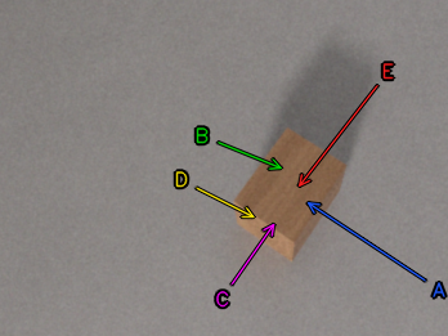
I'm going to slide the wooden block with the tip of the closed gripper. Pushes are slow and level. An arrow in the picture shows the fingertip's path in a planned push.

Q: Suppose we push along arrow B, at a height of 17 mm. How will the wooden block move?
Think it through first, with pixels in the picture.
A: The push goes from (218, 142) to (280, 167).
In the picture, it goes mostly right.
The center of mass is at (289, 195).
The push's line passes above the center of mass.
Pushing right, above the center of mass, turns it clockwise.
Answer: It slides, and turns clockwise by about 35° (seen from above).
